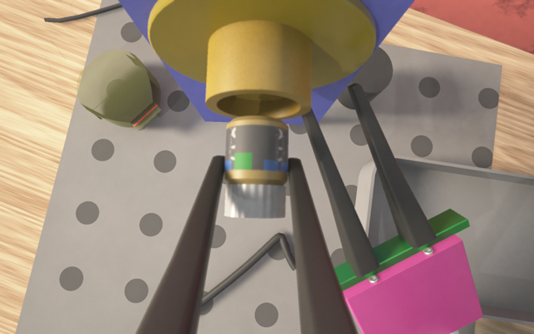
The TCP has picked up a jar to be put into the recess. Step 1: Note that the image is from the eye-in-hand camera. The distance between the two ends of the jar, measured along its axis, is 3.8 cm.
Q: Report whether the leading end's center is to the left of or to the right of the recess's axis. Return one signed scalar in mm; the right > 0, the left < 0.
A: 0
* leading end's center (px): (257, 122)
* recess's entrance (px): (258, 107)
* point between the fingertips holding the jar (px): (256, 161)
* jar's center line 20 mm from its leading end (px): (256, 171)
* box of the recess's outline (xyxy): [216, 93, 300, 118]
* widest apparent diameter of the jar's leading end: 52 px
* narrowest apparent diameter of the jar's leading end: 13 px
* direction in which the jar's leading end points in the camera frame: [0.03, -0.99, 0.10]
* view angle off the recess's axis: 73 degrees
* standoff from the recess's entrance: 7 mm
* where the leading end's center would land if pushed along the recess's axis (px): (258, 105)
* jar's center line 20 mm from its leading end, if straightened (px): (256, 171)
